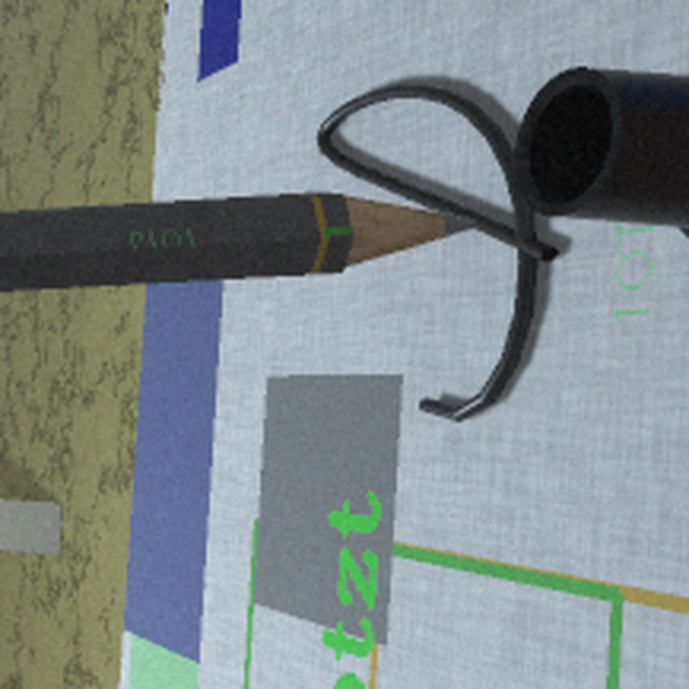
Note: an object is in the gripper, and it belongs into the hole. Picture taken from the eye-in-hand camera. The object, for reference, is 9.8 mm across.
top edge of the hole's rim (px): (576, 83)
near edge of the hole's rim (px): (607, 143)

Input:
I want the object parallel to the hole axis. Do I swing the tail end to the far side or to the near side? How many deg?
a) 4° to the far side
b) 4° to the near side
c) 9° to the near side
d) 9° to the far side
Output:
b
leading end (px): (473, 223)

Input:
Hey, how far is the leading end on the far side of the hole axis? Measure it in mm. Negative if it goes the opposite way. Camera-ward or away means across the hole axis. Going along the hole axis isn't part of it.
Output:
-3
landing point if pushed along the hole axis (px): (566, 231)

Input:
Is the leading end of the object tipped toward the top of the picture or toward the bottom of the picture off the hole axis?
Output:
up

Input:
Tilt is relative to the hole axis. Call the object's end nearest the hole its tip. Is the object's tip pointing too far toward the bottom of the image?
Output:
No
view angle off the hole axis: 56°
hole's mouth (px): (565, 142)
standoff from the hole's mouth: 10 mm
